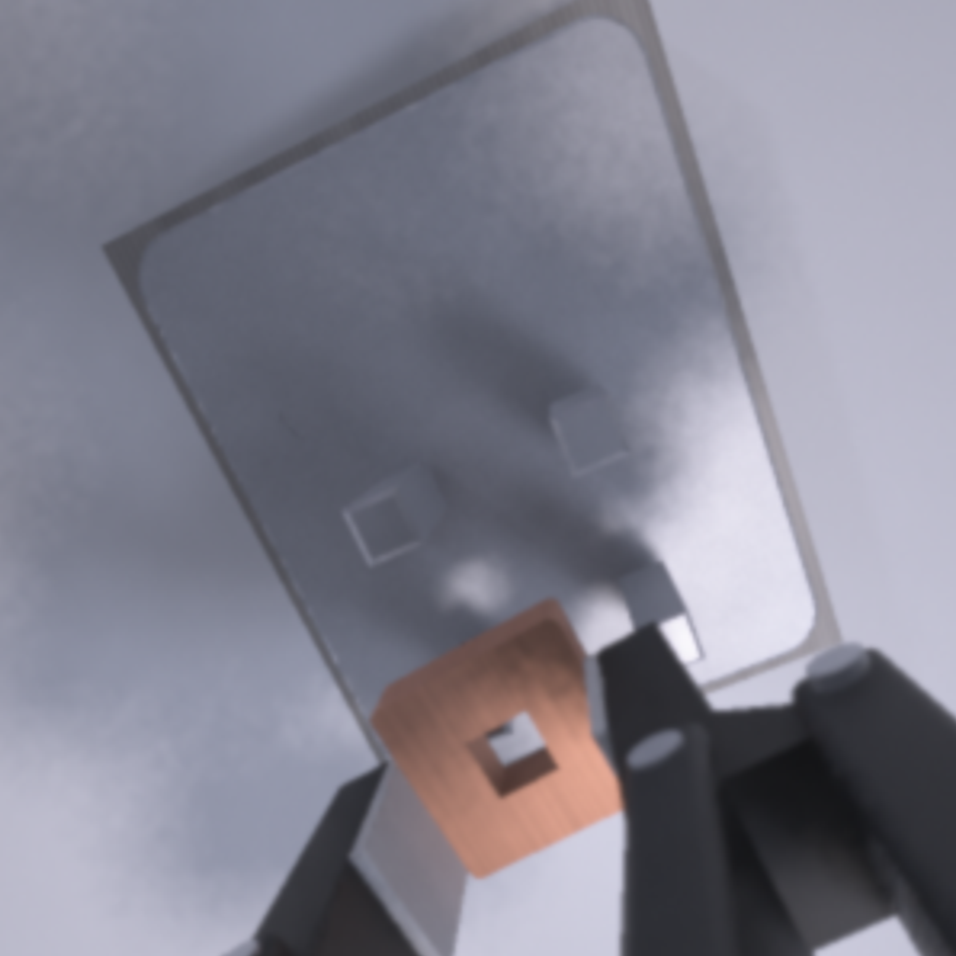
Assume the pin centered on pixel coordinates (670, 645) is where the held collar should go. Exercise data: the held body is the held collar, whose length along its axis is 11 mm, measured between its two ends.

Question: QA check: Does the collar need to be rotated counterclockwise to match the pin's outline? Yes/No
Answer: No
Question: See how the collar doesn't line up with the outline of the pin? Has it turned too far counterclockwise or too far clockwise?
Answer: counterclockwise
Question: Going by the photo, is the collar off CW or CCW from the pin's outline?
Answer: It's off 6° CCW.
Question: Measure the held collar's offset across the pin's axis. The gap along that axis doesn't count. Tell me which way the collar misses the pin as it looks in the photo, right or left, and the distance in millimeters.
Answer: Left, 22.8 millimeters
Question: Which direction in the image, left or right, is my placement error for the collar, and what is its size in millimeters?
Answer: Left, 22.8 mm
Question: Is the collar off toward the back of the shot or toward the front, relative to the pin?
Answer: Toward the back
